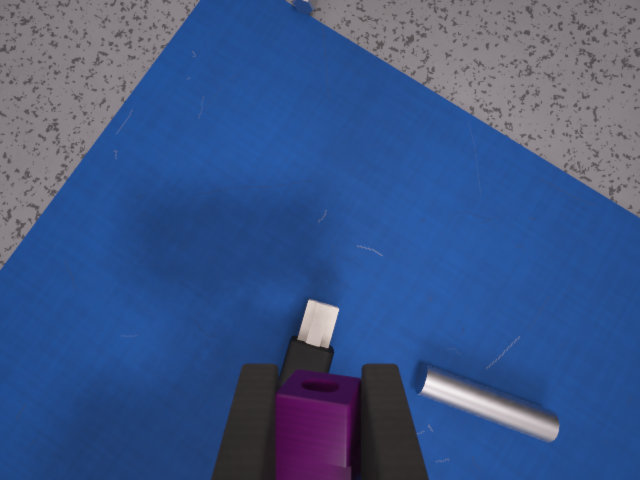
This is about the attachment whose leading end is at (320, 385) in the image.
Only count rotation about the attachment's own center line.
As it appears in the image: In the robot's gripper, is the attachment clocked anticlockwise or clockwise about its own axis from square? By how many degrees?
Clockwise, 17°
